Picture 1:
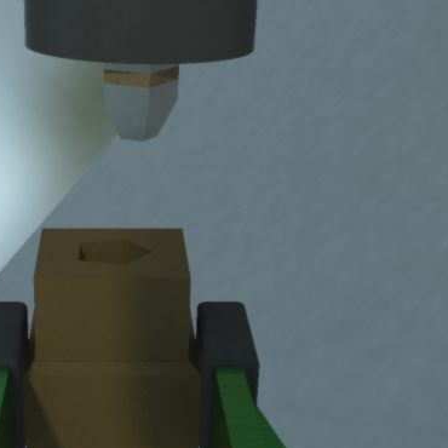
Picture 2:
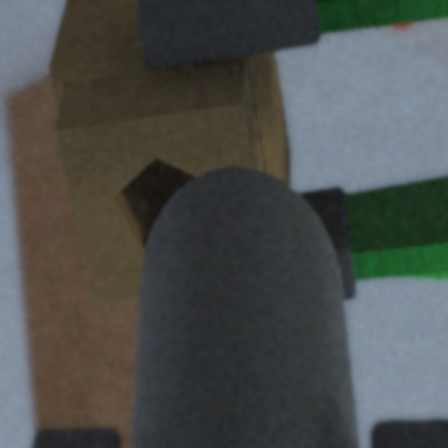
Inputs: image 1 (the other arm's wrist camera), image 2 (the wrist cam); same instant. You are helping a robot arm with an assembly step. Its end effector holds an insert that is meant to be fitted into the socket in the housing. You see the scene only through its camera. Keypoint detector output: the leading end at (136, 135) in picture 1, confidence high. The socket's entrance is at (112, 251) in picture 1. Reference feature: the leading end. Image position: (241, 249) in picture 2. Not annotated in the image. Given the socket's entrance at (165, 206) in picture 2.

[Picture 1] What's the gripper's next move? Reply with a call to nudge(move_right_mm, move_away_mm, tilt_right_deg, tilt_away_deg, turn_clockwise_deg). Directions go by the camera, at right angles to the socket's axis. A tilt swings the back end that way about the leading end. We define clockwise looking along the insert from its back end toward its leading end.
nudge(-2.8, 8.0, -1, 2, -3)
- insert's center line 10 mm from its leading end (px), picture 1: (139, 42)
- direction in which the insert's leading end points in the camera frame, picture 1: [-0.01, 0.88, 0.47]
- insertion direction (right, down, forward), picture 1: [0.00, 0.90, 0.44]
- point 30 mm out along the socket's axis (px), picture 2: (145, 368)
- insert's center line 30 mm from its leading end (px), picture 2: (245, 429)
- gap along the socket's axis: 16.3 mm
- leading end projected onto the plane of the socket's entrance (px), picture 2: (245, 168)
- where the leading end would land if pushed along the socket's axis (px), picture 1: (135, 275)
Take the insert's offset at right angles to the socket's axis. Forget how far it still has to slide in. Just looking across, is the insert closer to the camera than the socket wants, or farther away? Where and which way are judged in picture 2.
closer
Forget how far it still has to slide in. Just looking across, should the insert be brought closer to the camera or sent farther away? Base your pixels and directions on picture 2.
farther away
